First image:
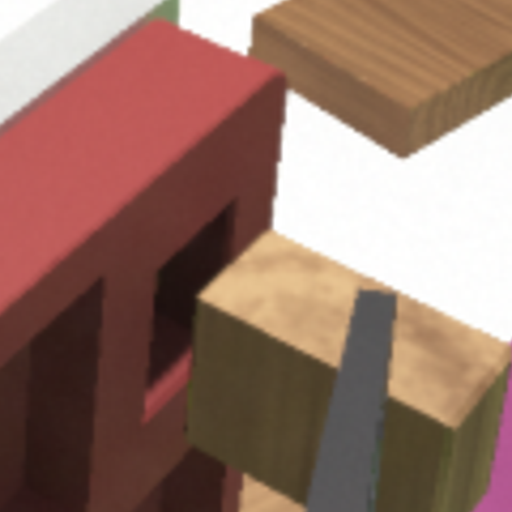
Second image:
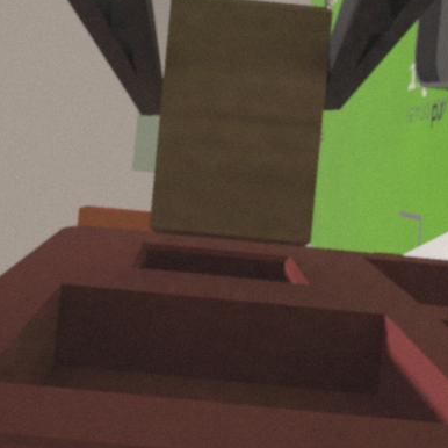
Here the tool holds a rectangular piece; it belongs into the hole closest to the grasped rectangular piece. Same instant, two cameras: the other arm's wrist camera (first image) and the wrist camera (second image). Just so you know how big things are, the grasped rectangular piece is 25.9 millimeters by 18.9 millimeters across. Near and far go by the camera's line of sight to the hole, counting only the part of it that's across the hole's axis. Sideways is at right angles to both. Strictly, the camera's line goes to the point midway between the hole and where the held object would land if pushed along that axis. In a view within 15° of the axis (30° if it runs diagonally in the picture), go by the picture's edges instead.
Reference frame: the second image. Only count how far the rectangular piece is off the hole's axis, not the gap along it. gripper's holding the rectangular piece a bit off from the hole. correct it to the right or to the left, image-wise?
to the left
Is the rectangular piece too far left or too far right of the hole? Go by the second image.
right
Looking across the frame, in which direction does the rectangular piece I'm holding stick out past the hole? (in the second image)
To the right.
